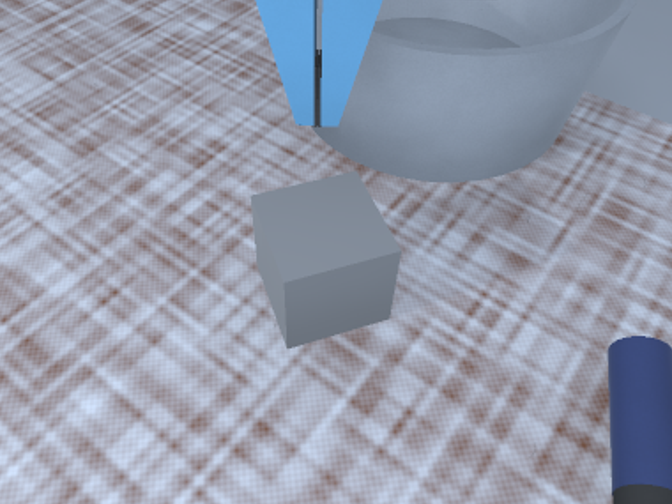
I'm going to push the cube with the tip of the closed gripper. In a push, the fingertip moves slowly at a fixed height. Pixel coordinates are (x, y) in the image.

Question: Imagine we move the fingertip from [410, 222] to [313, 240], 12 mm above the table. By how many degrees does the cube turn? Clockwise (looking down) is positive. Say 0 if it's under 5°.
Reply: -47
